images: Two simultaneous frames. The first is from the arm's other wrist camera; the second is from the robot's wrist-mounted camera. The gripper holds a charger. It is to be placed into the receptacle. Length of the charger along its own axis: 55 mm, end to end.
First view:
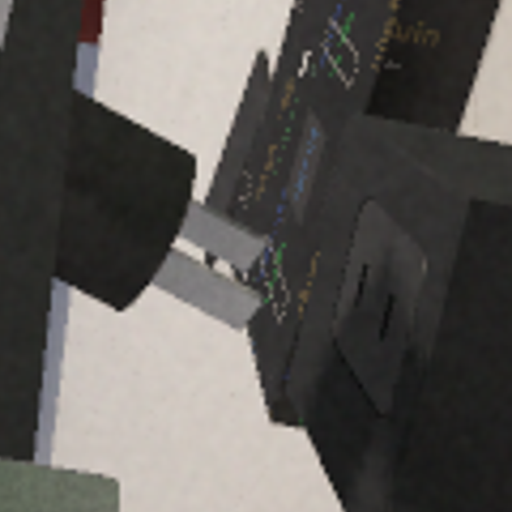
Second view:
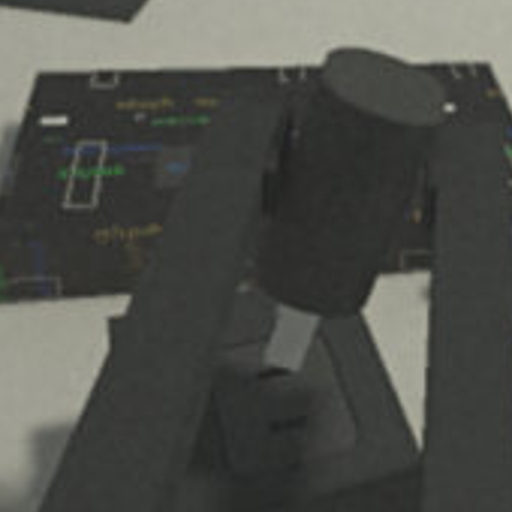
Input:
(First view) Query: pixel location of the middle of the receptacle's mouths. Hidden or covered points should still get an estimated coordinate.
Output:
[373, 299]
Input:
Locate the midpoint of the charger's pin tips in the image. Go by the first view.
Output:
[256, 284]
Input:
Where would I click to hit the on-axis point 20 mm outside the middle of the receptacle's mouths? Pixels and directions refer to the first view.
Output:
[243, 275]
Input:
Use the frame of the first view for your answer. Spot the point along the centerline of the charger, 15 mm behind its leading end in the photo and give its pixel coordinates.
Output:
[165, 235]
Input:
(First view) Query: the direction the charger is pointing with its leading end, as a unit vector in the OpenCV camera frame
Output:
[0.87, 0.49, 0.07]
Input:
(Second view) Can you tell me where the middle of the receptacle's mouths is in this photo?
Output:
[280, 397]
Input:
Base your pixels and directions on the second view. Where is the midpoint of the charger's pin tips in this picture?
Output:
[286, 341]
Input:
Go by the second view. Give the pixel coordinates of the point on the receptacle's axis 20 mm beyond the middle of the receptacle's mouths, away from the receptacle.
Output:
[282, 323]
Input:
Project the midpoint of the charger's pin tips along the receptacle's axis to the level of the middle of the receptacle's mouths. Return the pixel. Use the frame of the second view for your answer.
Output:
[284, 411]
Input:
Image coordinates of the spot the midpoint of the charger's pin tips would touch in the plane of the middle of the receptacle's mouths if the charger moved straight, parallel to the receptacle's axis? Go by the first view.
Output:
[380, 308]
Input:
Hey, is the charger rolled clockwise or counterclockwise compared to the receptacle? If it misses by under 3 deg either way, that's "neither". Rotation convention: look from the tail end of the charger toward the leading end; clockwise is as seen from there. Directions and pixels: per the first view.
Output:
Clockwise
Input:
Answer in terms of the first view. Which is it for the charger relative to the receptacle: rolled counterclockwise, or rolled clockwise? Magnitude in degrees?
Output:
23.2 deg clockwise
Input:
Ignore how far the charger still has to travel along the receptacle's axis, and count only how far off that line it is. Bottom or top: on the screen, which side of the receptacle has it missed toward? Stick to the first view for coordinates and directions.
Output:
bottom
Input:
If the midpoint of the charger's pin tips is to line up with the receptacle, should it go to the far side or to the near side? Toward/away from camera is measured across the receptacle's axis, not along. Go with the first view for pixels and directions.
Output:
Far side
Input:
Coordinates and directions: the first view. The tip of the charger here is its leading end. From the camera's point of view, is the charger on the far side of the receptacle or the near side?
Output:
The near side
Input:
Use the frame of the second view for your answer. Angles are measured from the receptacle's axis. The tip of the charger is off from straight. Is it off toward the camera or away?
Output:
toward
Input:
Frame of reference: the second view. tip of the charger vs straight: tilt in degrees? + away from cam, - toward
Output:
-6.8°
